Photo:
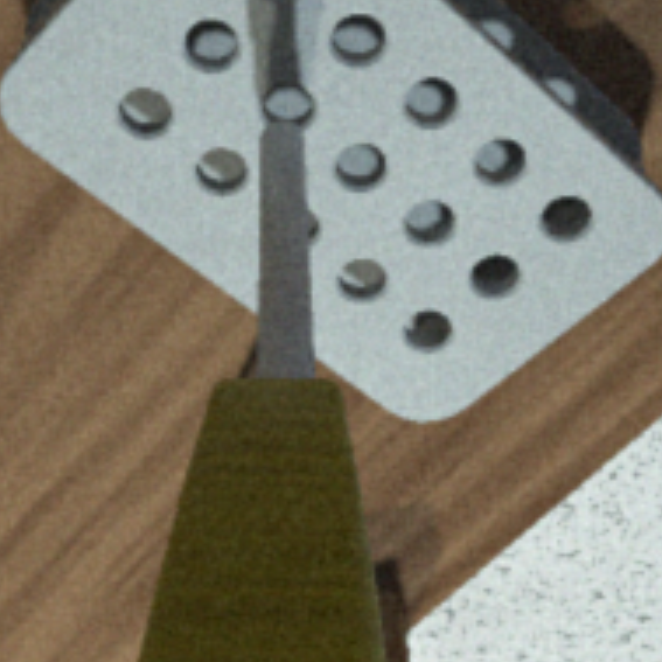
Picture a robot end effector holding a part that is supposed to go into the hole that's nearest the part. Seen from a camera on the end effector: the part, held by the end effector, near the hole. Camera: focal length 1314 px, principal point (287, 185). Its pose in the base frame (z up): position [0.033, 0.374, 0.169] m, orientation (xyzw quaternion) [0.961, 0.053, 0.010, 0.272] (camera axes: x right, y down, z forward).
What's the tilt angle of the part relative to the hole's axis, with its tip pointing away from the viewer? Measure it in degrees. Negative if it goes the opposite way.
-0.7
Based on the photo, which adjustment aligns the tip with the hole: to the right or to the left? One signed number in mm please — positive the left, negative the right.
-0.8
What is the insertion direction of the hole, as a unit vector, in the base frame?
[0.00, 0.00, -1.00]
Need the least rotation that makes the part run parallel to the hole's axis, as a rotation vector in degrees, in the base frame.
[-1, -1, 0]
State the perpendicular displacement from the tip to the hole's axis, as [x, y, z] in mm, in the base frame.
[0.6, 1.9, 0.0]
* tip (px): (282, 139)
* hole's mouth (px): (288, 107)
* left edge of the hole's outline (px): (261, 107)
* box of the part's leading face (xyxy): [259, 120, 304, 159]
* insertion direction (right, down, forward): [0.01, -0.52, 0.85]
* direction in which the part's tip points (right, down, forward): [-0.01, -0.53, 0.85]
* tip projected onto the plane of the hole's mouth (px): (282, 118)
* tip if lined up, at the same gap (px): (287, 129)
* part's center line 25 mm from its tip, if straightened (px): (279, 234)
